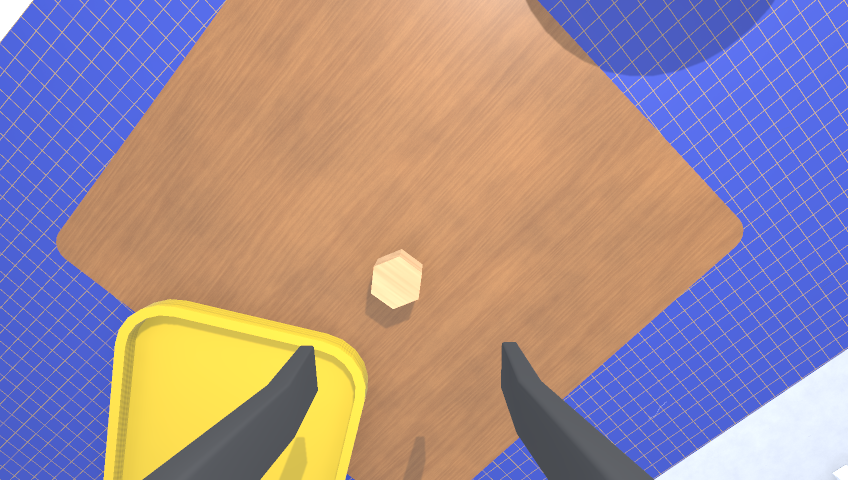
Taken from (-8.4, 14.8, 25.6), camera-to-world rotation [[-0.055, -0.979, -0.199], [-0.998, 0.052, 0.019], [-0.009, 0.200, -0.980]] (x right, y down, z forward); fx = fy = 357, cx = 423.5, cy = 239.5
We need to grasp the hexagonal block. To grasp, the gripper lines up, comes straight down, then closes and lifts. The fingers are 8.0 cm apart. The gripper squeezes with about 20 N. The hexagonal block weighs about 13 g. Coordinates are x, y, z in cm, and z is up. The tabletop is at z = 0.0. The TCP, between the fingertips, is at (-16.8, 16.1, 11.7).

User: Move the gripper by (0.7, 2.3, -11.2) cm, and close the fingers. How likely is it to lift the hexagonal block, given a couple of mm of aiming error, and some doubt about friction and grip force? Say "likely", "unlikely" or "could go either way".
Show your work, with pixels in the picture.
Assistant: Open fingertips: (329, 277) and (438, 275)
Their height above the table: 0.5 cm
Way in: clear.
The fingers overlap it by 1.7 cm from their tips.
Width at the pads: 3.3 cm
Once gripped, the pads press on it head-on.
Weight: about 13 g
Center of mass: (397, 278), 0.0 cm horizontally from the middle of where it's gripped
The pads can hold that.
Answer: likely

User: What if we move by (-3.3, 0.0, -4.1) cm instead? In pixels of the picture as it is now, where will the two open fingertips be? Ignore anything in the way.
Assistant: (344, 381) and (487, 379)

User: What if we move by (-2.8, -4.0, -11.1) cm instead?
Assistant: (418, 318) and (525, 316)
